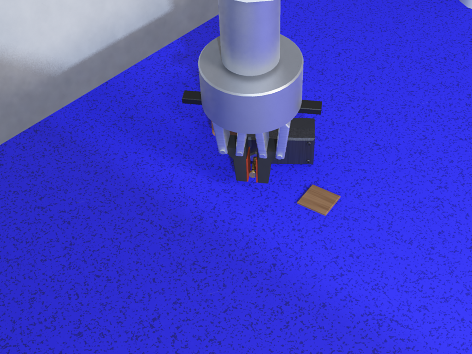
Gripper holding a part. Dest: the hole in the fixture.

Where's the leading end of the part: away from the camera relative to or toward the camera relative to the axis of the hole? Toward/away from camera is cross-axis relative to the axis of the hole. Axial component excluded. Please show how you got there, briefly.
Leading end at (255, 159), hole at (255, 158)
Gap along the axis ≈ 7.6 mm
Pushed straight in, it lands at (255, 153)
Its miss has a component of 4.4 px toward the camera
Scale that way ≈ 0.8 px/mm
Offset = 4.4 / 0.8 = 5.5 mm
=> toward
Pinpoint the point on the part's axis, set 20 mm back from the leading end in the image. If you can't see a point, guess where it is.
(253, 173)
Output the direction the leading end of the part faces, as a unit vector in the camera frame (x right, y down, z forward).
[0.11, -0.67, 0.73]
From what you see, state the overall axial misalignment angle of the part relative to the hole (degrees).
4 degrees
